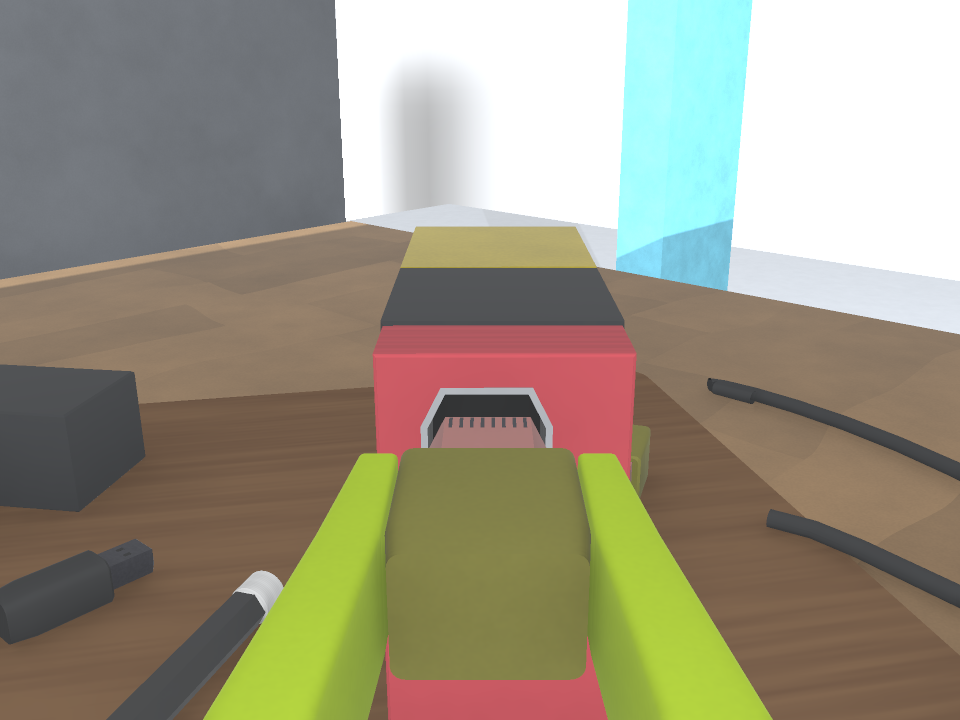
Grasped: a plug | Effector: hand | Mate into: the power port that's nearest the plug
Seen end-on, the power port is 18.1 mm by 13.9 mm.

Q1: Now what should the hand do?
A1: It's lined up and straight, so push it straight in.
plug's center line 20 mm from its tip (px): (487, 526)
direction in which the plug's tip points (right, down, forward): [0.00, -0.32, 0.95]
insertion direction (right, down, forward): [-0.01, -0.32, 0.95]

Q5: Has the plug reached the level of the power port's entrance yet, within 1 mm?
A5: no
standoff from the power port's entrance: 0.84 cm
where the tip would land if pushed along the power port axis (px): (487, 435)
